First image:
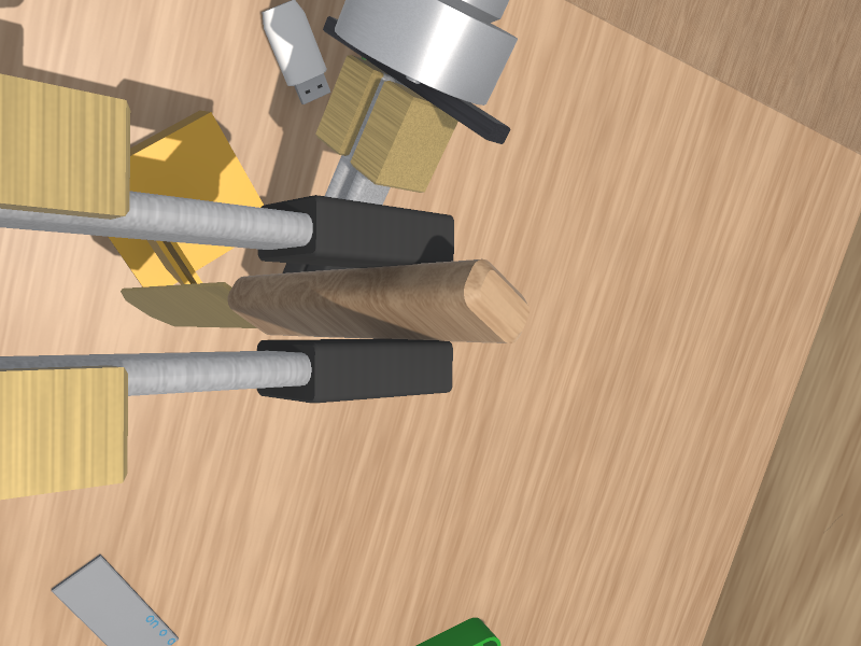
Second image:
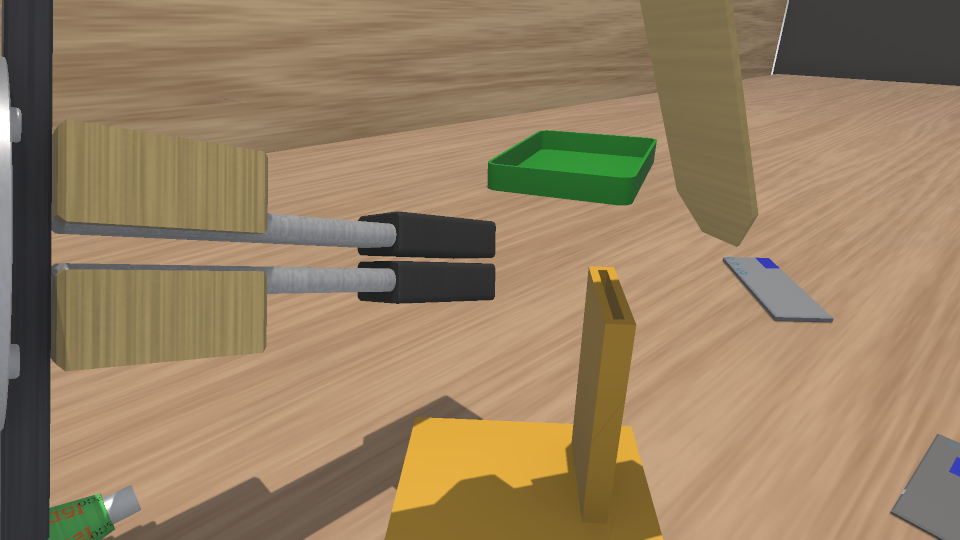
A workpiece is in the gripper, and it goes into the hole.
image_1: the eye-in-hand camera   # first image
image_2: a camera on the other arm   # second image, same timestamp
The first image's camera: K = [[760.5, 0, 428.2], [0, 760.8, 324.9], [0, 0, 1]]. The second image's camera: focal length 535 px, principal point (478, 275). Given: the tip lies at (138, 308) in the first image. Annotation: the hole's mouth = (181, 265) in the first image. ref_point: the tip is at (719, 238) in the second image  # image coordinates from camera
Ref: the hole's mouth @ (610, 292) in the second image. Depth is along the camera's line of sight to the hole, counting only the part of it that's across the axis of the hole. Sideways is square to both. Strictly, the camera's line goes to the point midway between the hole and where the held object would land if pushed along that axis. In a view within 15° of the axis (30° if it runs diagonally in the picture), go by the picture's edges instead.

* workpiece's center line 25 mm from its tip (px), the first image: (172, 307)
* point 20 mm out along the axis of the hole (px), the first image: (194, 277)
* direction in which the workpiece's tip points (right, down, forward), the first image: [-0.69, -0.01, 0.72]
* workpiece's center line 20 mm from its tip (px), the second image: (704, 140)
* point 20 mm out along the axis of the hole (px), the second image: (621, 197)
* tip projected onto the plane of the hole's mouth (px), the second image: (708, 292)
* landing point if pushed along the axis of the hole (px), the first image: (132, 299)
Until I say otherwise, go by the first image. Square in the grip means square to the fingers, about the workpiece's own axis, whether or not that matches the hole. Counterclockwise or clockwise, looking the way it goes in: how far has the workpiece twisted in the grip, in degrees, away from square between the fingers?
clockwise, 31.7 degrees
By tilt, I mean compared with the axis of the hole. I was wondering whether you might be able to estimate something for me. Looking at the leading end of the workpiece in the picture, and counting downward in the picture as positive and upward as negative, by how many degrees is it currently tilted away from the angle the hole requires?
+12.2°
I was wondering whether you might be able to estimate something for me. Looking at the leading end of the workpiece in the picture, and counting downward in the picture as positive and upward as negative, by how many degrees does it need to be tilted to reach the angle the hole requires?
-12.2°
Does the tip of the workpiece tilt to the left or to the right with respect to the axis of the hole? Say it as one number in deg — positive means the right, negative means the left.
-15.8
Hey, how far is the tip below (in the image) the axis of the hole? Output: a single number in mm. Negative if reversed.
9.9
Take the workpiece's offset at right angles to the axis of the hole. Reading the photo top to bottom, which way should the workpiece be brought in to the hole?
Toward the top
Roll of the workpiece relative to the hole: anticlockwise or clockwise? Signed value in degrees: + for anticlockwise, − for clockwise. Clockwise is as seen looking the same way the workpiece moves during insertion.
21.2
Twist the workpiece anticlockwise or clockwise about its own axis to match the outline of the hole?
clockwise
